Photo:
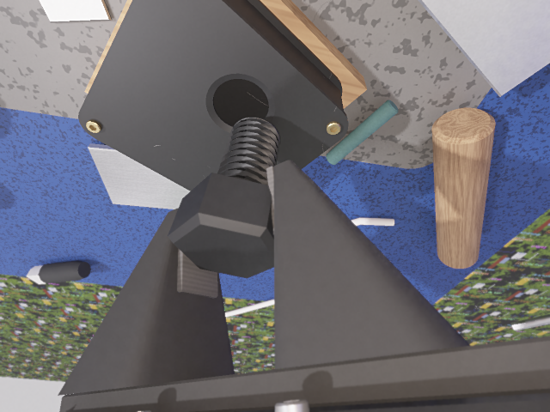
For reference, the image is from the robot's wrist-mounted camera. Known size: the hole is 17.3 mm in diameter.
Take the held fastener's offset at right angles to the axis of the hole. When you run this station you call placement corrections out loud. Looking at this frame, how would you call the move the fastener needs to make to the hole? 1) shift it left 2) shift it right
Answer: 1
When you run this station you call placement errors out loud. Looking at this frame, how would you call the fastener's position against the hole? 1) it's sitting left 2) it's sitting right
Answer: 2
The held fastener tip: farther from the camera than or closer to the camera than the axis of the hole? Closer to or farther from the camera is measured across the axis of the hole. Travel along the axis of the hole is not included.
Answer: farther
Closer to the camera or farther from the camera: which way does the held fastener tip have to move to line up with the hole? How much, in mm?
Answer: closer, 6.2 mm
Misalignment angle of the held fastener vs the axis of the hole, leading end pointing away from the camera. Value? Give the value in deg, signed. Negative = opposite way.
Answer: -4.4
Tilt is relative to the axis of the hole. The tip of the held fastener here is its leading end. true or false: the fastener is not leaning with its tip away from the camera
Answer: true
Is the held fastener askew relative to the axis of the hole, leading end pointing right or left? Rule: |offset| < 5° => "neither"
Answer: neither
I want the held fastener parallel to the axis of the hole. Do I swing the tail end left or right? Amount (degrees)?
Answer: right, 3.9°
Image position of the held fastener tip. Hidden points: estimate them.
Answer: (256, 136)
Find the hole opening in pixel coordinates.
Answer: (240, 107)
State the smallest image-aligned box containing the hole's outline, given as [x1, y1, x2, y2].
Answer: [212, 80, 268, 130]
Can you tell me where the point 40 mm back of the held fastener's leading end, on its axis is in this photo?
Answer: (228, 245)
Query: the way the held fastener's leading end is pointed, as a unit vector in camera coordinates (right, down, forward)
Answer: [0.13, -0.79, 0.61]
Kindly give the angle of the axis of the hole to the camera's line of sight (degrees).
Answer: 32.8°
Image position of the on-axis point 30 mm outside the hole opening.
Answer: (226, 173)
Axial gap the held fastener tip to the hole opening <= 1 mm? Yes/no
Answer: no
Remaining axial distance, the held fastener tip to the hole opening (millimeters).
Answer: 4.5 mm
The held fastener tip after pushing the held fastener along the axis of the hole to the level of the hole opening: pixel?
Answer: (257, 127)
